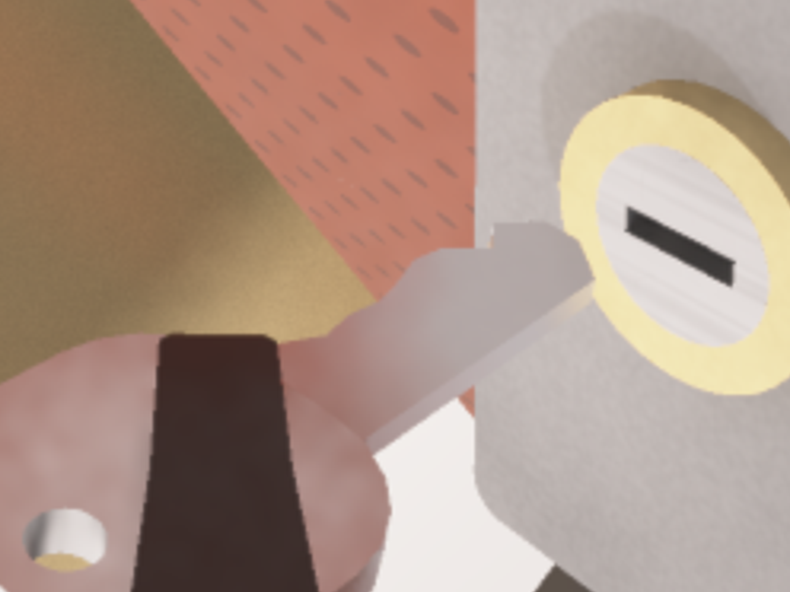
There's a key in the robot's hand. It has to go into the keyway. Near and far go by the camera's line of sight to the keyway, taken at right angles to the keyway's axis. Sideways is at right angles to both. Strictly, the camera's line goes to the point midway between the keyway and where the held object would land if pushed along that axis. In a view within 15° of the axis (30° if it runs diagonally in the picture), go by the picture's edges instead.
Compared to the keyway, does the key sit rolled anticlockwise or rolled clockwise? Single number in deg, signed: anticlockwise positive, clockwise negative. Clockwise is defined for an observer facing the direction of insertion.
-7

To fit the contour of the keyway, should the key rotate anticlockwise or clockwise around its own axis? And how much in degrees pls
anticlockwise, 7 degrees

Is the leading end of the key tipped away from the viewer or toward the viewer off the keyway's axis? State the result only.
away

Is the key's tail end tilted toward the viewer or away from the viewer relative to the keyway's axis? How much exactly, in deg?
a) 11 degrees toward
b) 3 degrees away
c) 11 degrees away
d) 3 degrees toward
a

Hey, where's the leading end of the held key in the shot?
x=559, y=242

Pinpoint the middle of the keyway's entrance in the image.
x=678, y=245

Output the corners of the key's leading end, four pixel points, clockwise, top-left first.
x=545, y=221, x=579, y=239, x=574, y=263, x=540, y=244

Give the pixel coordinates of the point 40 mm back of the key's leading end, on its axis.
x=114, y=528

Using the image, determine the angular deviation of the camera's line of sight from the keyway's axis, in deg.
48 degrees

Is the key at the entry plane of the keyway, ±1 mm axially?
no

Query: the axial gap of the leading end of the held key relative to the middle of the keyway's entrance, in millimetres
10.6 mm

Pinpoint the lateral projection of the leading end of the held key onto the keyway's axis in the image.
x=574, y=305

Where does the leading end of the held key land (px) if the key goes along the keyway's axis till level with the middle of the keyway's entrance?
x=665, y=185

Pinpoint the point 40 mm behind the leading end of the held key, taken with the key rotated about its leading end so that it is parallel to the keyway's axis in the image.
x=35, y=524
